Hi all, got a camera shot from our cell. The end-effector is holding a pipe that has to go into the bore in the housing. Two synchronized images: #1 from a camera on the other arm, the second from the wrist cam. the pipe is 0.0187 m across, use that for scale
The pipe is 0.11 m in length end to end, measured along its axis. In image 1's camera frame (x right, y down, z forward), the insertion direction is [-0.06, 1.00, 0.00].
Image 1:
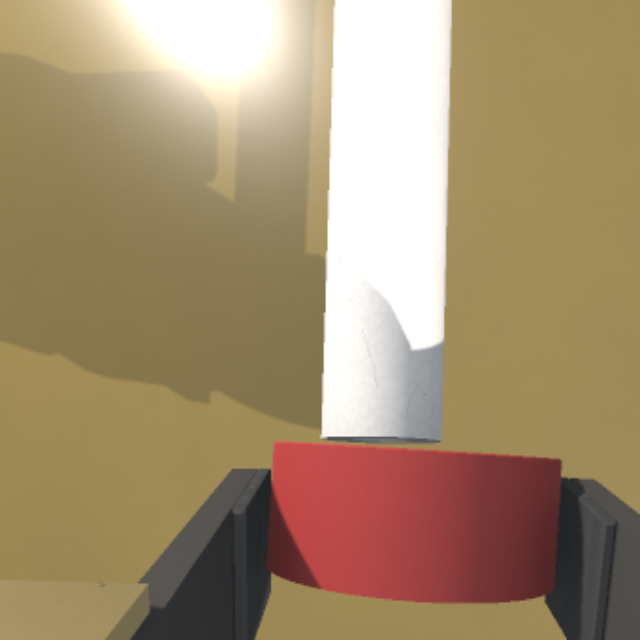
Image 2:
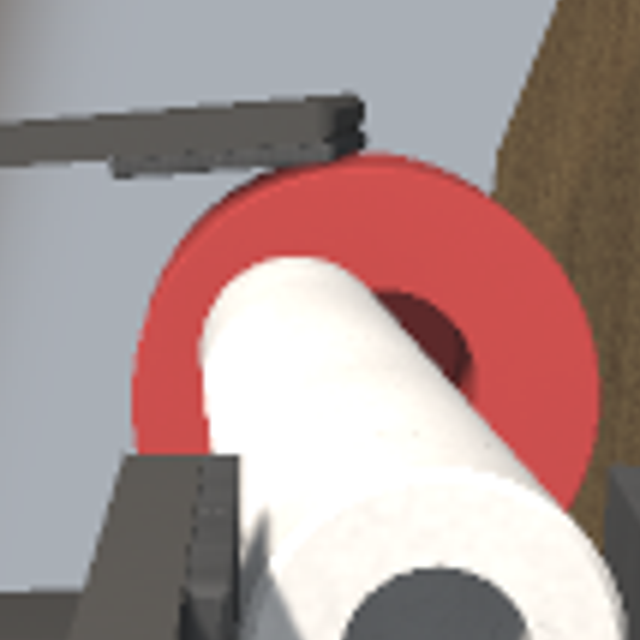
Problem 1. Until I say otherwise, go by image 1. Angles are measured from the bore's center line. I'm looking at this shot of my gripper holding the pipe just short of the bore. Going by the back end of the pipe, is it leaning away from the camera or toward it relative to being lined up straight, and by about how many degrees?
Away from the camera, 2°

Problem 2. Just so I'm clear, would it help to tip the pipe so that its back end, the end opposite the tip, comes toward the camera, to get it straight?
Yes

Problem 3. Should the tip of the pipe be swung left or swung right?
It should be swung left.

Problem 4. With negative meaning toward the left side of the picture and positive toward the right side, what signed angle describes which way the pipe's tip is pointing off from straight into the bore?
+2°

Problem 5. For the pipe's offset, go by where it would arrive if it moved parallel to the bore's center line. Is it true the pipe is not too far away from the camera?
Yes

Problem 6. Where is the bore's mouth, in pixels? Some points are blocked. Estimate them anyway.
(404,449)

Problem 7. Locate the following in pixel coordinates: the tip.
(381,440)

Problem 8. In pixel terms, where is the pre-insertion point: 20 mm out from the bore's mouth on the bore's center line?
(412,331)

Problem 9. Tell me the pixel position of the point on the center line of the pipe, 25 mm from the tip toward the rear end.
(385,281)

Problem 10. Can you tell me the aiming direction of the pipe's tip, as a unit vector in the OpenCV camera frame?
[-0.03, 1.00, -0.04]

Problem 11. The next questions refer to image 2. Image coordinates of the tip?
(295,351)

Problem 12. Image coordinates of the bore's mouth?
(380,384)

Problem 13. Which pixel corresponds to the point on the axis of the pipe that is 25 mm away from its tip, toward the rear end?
(313,390)

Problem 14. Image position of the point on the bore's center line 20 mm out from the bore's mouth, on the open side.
(394,426)

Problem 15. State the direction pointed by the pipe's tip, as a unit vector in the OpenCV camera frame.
[-0.01, -0.16, 0.99]

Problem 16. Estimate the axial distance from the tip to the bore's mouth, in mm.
1.2 mm

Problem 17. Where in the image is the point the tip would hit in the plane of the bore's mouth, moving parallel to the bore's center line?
(295,349)

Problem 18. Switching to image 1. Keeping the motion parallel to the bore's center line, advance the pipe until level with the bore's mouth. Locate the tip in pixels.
(380,447)
